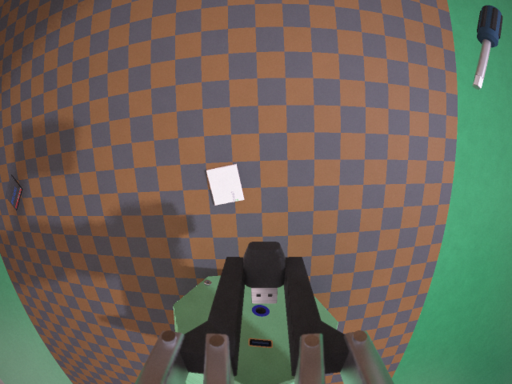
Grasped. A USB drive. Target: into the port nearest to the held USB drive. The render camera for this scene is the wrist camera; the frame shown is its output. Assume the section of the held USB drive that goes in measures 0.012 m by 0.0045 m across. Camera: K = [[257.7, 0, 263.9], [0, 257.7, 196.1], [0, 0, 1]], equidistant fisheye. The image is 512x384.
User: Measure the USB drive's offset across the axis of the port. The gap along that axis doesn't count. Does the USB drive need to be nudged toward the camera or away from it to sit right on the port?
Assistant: Away from it

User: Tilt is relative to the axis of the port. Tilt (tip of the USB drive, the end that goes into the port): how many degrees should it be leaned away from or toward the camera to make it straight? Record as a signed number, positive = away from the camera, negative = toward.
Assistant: -7.0°

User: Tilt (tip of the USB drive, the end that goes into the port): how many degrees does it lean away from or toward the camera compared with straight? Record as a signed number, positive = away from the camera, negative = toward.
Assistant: 7.0°

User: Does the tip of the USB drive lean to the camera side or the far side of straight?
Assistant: It leans to the far side, by 7.0°.

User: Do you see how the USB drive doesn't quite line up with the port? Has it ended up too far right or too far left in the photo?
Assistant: It's ended up too far left.

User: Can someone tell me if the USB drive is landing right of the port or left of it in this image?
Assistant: It's landing left of it.

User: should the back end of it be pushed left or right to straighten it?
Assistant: right

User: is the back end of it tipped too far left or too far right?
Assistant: left

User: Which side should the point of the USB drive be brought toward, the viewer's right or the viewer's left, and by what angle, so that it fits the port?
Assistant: The viewer's left, 7.3°
